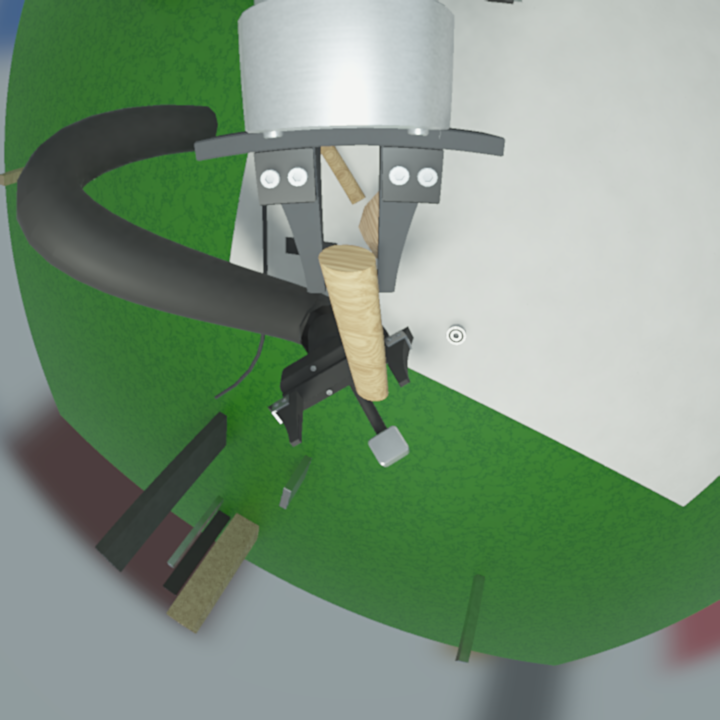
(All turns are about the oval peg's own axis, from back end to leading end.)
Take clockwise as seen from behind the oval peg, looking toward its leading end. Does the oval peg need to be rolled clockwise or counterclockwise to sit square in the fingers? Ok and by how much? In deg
18° counterclockwise
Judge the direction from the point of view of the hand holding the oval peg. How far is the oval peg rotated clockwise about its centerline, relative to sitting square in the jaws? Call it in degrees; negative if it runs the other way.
18
